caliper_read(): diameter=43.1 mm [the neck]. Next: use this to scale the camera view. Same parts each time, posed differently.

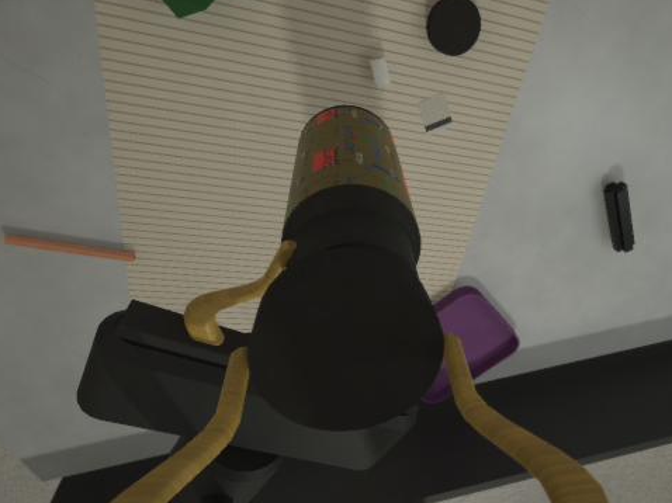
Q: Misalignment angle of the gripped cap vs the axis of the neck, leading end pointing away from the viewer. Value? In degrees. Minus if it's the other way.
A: +12

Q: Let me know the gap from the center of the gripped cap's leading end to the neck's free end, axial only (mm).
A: 22 mm

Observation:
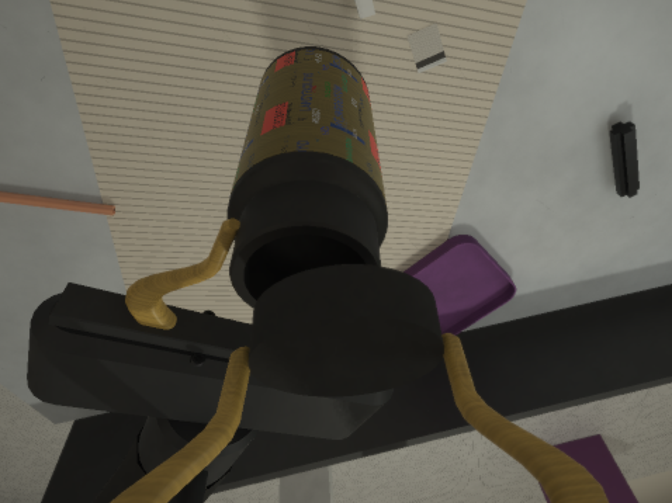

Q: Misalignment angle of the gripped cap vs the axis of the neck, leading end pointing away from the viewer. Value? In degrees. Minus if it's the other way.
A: -9

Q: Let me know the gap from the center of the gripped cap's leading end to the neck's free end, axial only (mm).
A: 15 mm

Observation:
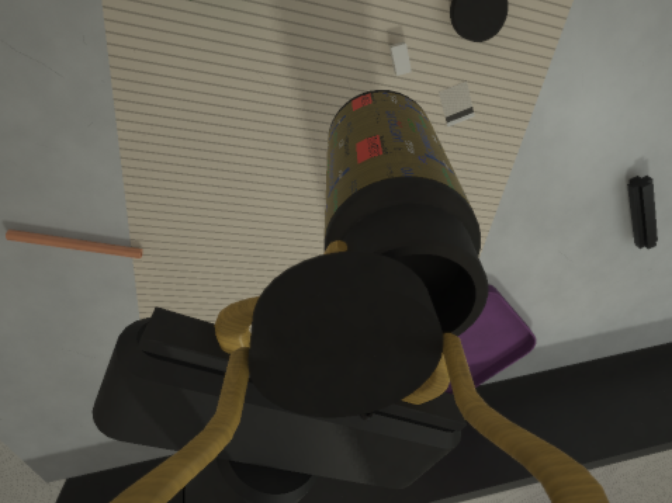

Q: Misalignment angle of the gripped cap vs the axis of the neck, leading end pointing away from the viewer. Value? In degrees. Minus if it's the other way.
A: 0

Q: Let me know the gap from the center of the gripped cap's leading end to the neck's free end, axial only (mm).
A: 5 mm

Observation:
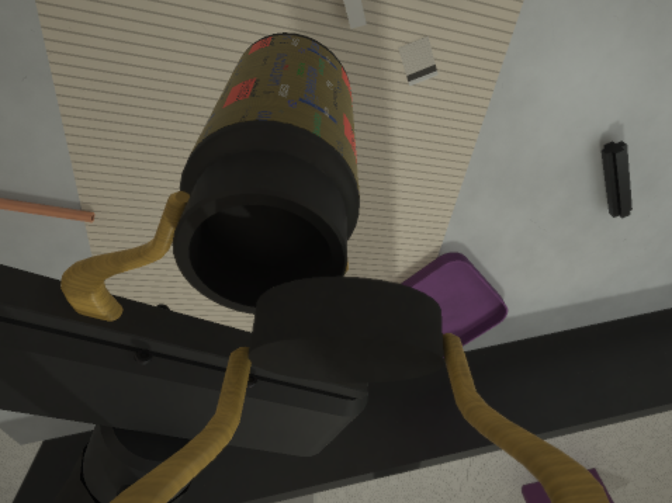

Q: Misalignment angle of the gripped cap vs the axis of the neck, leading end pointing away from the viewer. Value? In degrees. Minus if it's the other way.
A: -22

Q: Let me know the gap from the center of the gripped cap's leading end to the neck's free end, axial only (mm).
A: 9 mm

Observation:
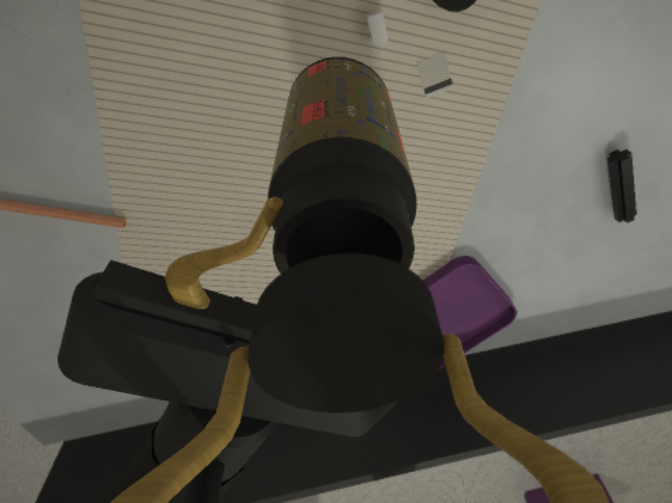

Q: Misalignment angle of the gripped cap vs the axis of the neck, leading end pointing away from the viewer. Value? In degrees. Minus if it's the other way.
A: 0

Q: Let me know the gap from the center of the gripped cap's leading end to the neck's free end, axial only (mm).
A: 23 mm

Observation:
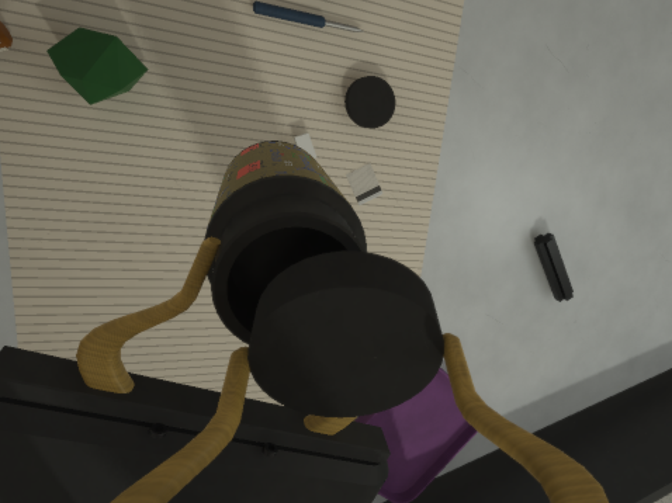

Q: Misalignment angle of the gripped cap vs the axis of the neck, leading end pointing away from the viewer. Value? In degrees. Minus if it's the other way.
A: -13

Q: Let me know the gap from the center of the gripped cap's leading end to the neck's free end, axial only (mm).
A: 9 mm

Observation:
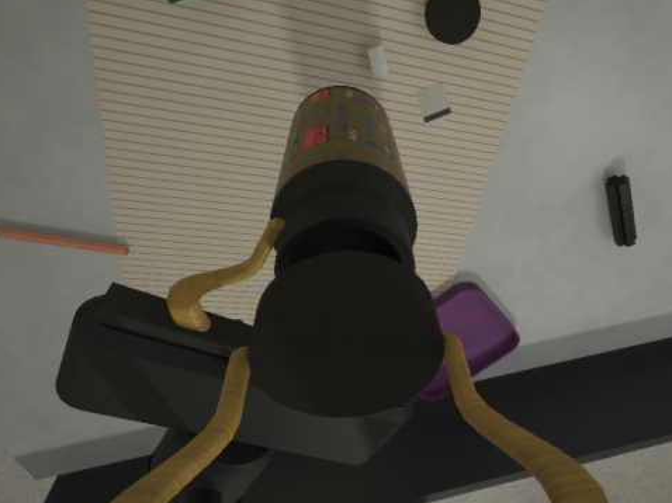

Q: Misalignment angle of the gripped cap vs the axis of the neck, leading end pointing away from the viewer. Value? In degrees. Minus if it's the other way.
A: 0

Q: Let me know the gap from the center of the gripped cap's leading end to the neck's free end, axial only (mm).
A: 20 mm
